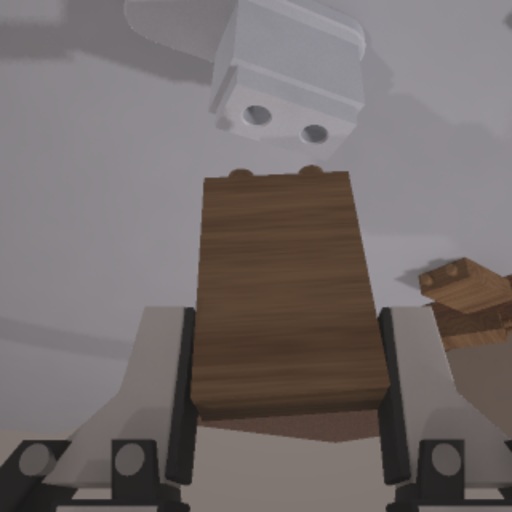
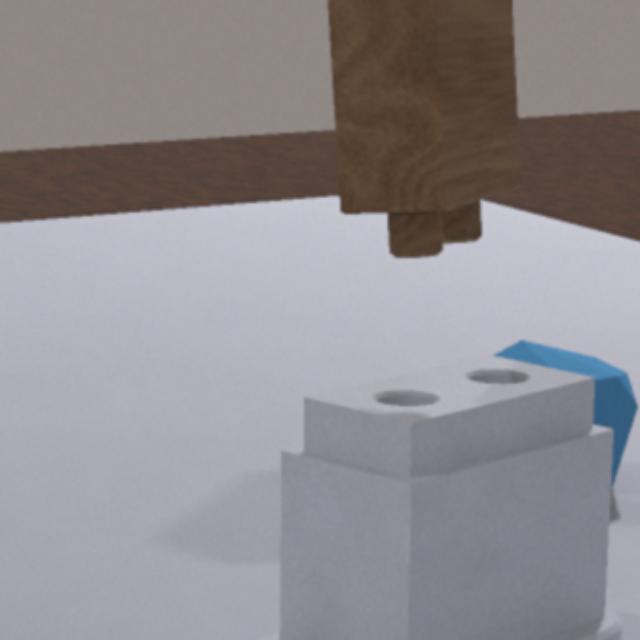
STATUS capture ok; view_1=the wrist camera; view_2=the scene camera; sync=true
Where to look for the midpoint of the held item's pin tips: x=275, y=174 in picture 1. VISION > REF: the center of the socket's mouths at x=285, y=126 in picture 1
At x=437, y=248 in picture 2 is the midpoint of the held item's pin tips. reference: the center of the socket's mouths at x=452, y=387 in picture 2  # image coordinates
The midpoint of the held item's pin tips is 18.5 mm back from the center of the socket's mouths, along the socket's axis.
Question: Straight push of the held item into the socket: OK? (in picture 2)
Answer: No. Tilt the held item's back end 5° right and 5° towards the camera, pivoting on its tip. Twist it 25° clockwise, as seen from its back end. Move the held item 2.5 mm right and 2.0 mm away from the camera. Then push it straight in.
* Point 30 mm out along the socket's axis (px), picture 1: x=285, y=214
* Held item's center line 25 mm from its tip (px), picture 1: x=281, y=253
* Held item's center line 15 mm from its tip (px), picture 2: x=430, y=130
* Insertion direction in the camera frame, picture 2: [-0.03, 0.96, 0.29]
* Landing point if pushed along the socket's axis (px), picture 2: x=433, y=390
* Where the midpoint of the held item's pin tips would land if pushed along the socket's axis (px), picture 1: x=276, y=121
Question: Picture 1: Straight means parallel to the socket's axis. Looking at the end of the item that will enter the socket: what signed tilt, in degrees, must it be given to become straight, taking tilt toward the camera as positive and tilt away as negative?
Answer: 6°
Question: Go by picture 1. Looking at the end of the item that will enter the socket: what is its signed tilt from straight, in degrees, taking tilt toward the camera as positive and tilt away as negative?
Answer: -6°
